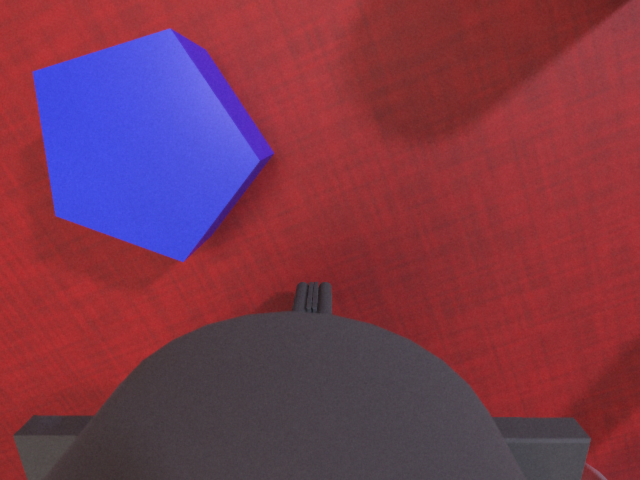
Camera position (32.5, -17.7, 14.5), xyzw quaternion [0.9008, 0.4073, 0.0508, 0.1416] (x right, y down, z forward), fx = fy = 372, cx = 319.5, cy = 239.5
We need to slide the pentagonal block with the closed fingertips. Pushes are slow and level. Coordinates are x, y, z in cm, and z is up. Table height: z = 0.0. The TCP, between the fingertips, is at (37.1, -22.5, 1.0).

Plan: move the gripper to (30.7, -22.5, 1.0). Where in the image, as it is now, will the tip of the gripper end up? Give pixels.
(196, 177)

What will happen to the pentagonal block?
It slides along with almost no turn.
